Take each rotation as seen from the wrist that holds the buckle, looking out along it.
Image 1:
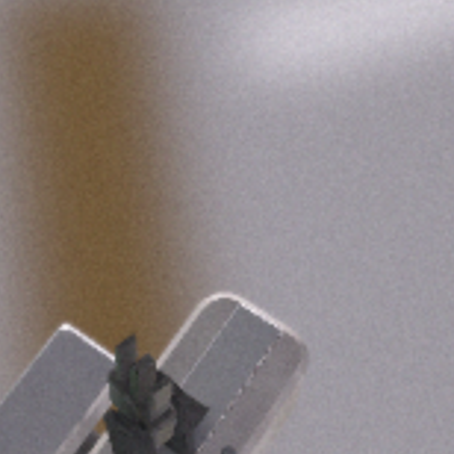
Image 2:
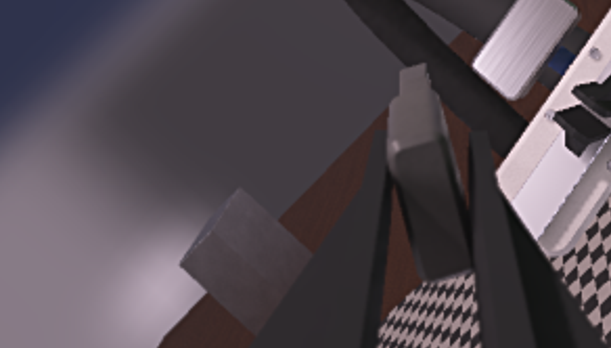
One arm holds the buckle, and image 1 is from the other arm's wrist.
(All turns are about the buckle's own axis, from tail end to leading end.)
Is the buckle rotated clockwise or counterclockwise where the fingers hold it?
Counterclockwise
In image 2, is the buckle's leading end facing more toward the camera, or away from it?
Away
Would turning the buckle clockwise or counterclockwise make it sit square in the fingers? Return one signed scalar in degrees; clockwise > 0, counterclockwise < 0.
+15.5
